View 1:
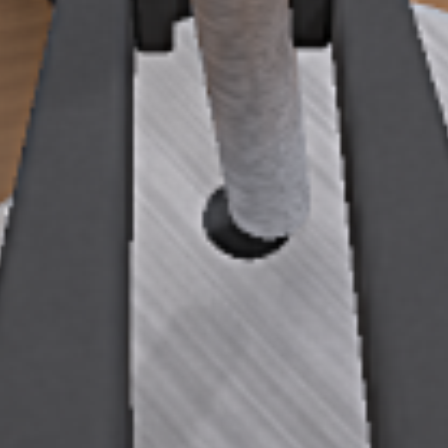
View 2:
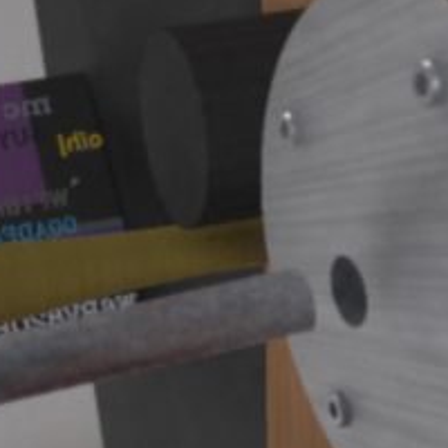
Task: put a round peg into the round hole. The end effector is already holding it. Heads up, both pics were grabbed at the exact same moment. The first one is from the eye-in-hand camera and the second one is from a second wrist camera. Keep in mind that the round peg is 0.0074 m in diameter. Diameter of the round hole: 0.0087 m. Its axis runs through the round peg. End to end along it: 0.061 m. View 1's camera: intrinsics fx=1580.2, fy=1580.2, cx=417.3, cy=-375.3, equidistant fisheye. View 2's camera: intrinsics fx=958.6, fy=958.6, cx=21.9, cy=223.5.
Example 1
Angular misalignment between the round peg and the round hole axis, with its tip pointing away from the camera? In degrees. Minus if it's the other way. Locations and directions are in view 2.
-2

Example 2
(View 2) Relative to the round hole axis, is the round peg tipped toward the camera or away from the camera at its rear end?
away

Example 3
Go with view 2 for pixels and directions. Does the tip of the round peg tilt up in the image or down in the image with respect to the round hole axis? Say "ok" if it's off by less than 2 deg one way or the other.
up

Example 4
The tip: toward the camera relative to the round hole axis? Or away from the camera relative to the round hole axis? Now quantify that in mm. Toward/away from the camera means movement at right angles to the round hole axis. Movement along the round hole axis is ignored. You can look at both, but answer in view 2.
toward, 3 mm

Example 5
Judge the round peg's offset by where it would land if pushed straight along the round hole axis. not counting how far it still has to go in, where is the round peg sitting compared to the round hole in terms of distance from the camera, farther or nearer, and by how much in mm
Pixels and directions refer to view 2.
nearer, 3 mm
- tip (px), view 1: x=269, y=201
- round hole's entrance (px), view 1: x=248, y=218
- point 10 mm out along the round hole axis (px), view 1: x=246, y=169
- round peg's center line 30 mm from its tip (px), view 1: x=244, y=23
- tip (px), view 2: x=300, y=299
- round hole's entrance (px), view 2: x=348, y=291
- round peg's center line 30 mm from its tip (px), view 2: x=44, y=359
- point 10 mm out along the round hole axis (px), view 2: x=268, y=306
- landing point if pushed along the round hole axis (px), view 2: x=358, y=288
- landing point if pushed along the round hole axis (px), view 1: x=270, y=235

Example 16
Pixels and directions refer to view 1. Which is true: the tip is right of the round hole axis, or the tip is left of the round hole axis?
right
